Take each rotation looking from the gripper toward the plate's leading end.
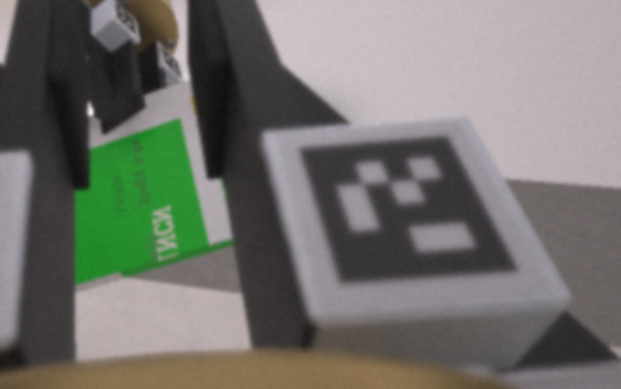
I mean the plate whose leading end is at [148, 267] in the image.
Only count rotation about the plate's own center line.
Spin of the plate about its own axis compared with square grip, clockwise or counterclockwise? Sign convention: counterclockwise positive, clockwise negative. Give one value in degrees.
+18
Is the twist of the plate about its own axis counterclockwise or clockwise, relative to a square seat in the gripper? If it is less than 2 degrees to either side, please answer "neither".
Counterclockwise
